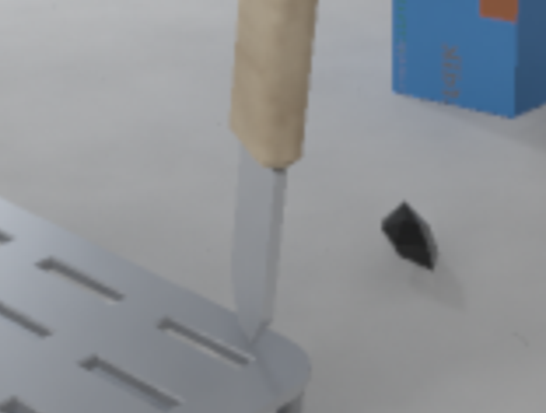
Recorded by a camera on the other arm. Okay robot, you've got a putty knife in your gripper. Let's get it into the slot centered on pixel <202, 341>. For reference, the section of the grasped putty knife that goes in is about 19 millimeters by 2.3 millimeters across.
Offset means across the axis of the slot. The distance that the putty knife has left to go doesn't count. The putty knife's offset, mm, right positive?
8.3 mm
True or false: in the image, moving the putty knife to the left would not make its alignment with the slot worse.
True
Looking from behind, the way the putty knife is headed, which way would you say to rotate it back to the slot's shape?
Counterclockwise.
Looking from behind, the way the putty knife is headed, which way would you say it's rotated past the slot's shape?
Clockwise.
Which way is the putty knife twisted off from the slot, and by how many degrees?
Clockwise, 32°
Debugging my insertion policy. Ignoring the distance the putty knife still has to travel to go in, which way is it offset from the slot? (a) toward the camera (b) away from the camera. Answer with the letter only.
b
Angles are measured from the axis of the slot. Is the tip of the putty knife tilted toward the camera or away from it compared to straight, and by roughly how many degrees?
Toward the camera, 2°
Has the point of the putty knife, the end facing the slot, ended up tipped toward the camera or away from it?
Toward the camera
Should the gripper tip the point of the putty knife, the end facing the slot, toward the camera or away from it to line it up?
Away from it
